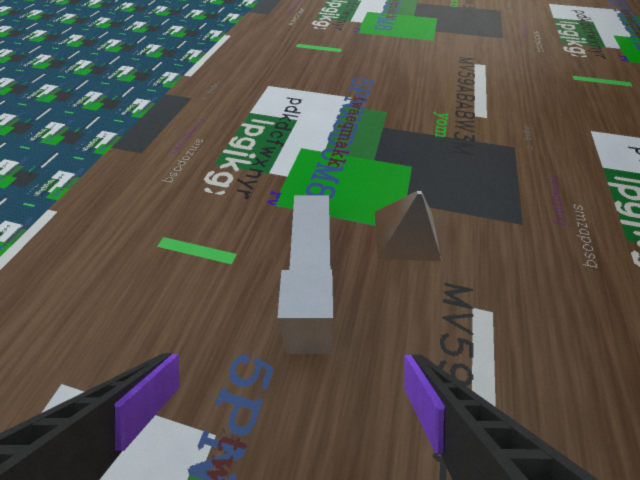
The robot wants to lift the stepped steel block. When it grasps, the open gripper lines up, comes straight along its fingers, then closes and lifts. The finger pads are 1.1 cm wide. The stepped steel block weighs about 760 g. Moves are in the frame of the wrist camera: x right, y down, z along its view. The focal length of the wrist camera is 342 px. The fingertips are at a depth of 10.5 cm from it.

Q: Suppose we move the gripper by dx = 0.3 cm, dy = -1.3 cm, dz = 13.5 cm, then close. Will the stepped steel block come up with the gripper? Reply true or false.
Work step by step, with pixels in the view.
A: Open fingertips: (262, 279) and (360, 279)
Their height above the table: 1.8 cm
Way in: clear.
The fingers overlap it by 5.5 cm from their tips.
Width at the pads: 2.9 cm
Once gripped, the pads press on it head-on.
Weight: about 760 g
Center of mass: (309, 278)
The pads can hold that.
Answer: true

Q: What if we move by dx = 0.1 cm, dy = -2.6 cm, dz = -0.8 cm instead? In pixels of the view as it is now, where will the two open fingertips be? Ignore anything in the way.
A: (170, 291) and (413, 291)

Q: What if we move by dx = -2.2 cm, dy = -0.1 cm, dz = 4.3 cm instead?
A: (170, 329) and (329, 330)

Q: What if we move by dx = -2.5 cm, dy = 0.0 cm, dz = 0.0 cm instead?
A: (99, 370) and (322, 371)

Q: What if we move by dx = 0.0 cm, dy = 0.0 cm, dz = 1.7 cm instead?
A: (198, 352) and (392, 353)
